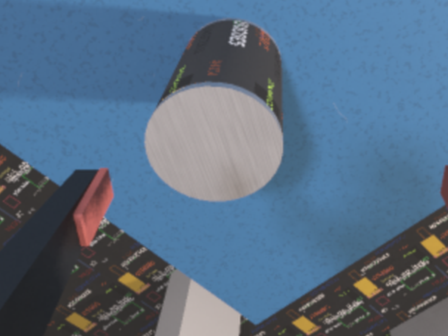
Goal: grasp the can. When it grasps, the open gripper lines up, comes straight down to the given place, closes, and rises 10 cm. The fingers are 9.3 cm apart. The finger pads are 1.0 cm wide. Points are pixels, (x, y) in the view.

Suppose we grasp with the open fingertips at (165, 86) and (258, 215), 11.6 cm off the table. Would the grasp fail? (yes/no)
yes
